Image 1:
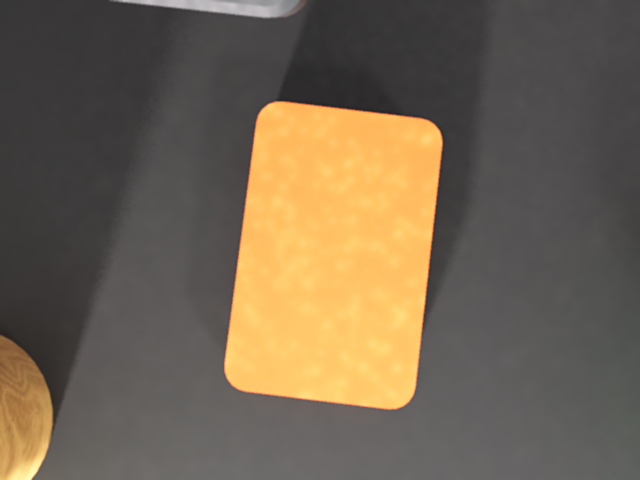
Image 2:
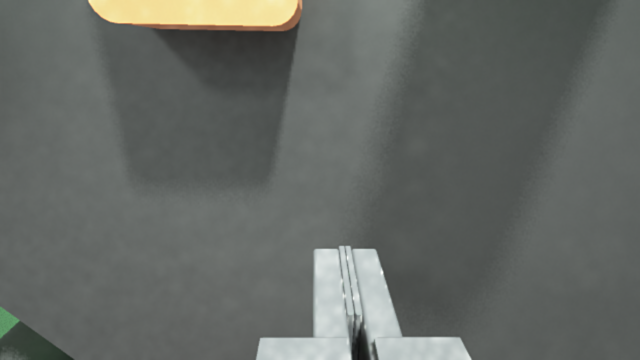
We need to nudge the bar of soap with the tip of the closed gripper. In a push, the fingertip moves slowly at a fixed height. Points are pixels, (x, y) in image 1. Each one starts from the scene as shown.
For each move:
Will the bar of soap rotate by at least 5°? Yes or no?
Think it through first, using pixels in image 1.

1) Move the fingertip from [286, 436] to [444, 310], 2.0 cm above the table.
Center of mass: [333, 255]
Looking along the push, its line passes 3.6 cm right of the center of mass.
Pushing on the right turns it counterclockwise.
Answer: Yes

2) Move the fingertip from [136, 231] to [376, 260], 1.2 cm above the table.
Center of mass: [333, 255]
The line of the push goes through the center of mass.
That leaves almost no lever to turn it.
Answer: No
